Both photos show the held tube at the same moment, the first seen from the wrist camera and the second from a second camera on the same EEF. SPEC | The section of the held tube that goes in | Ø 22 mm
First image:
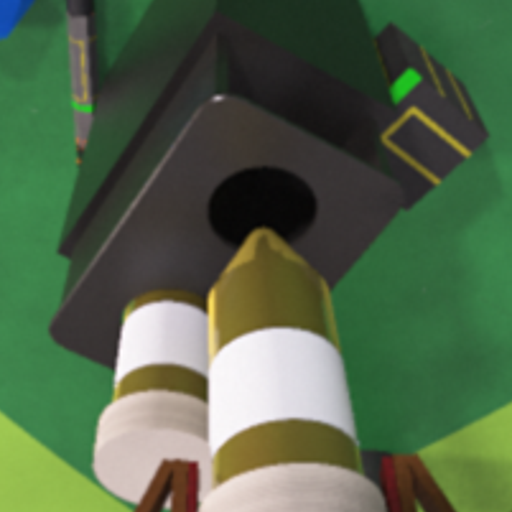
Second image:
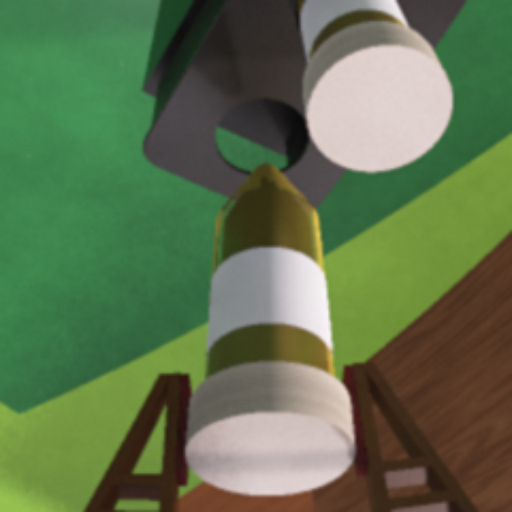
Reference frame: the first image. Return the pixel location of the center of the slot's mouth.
[262, 212]

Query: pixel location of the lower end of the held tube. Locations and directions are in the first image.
[263, 239]

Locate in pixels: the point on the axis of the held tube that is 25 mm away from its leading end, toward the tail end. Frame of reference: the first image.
[271, 323]

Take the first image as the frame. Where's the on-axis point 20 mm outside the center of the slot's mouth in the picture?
[265, 271]

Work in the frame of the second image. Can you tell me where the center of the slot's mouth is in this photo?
[262, 138]

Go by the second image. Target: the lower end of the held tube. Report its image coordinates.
[265, 172]

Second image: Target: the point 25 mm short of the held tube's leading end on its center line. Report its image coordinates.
[267, 243]

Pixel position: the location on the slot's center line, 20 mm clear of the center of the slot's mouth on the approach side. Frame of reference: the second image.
[265, 187]

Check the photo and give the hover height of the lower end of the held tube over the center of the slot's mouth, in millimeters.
11.9 mm

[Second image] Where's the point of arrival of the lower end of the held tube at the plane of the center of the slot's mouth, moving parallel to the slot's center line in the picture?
[263, 144]

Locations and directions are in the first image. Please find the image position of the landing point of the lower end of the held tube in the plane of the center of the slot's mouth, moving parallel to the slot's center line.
[261, 205]

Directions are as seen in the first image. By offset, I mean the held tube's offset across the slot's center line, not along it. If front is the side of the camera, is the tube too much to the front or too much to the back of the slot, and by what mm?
Too much to the front, 1.8 mm.

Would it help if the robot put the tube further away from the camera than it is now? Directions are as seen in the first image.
Yes

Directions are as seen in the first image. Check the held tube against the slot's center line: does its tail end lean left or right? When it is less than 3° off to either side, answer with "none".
none
